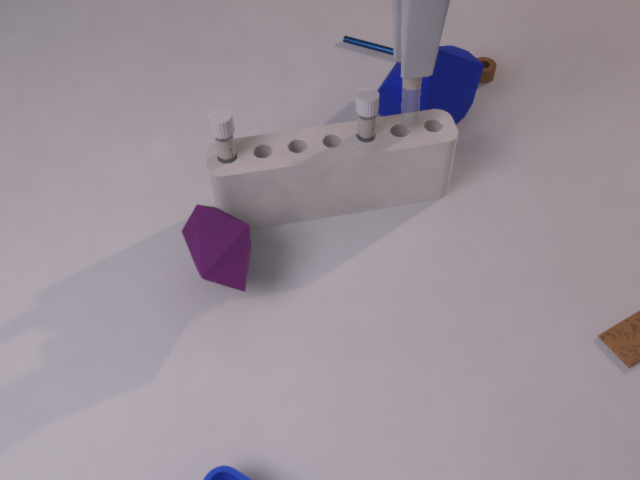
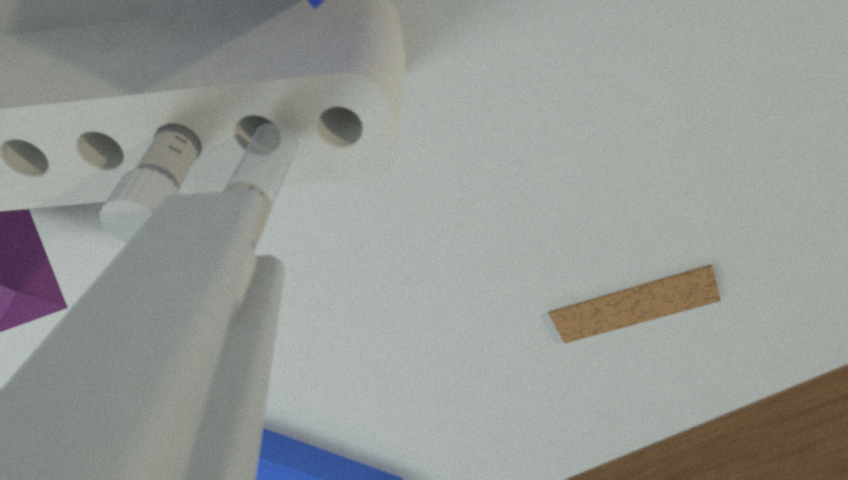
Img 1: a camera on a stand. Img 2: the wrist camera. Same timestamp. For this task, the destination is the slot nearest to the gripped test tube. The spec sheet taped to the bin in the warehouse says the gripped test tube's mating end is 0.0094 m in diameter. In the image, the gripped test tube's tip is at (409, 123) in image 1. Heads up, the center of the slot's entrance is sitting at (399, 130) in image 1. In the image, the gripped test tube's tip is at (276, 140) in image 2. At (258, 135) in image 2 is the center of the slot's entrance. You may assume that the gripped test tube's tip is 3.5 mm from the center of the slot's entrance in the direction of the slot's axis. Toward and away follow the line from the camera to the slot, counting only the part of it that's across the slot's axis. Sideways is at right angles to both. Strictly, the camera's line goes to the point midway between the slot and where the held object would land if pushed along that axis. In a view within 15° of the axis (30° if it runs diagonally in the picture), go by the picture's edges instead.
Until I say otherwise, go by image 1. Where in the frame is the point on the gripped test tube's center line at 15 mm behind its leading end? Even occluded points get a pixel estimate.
(410, 100)
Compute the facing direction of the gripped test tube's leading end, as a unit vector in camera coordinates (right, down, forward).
[0.05, 0.68, 0.73]
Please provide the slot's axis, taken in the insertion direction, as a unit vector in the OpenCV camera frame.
[0.02, 0.63, 0.78]
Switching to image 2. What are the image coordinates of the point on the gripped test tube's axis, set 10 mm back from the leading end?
(265, 163)
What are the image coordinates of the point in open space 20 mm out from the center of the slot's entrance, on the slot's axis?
(235, 189)
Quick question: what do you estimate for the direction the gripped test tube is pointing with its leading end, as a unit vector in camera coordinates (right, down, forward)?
[0.04, -0.61, 0.79]
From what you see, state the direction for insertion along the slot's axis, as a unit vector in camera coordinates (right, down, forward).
[0.02, -0.67, 0.74]
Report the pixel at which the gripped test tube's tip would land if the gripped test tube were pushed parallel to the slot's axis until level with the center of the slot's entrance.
(280, 131)
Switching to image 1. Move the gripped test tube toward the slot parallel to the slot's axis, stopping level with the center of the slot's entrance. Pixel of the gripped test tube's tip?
(408, 128)
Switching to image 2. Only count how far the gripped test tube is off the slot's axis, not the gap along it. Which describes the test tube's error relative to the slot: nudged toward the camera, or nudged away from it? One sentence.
It's nudged toward the camera.
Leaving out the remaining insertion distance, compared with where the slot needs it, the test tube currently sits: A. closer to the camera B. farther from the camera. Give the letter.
A
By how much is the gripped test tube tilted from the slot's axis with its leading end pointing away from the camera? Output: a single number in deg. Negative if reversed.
4
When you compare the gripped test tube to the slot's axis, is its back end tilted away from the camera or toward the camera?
Toward
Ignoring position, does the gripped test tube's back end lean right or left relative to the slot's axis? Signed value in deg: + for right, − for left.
-3
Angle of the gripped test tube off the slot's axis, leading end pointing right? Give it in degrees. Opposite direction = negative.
3
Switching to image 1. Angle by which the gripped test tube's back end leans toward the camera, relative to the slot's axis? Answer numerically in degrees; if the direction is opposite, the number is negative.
-4
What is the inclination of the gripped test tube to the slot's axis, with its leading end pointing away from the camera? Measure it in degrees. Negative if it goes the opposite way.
-4
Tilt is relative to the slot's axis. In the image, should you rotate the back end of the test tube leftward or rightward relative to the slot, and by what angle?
Rightward, 2°
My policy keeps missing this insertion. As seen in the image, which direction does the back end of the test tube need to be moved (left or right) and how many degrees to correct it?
Right, 2 degrees
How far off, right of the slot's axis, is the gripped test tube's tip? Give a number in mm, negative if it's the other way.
4.8
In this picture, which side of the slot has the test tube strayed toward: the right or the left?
It has strayed toward the right.
